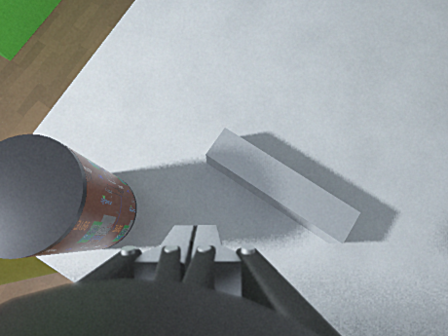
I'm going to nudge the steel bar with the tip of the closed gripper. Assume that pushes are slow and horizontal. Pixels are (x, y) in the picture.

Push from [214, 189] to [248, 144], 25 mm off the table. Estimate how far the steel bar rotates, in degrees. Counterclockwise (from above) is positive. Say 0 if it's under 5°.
-31

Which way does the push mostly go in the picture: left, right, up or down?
up
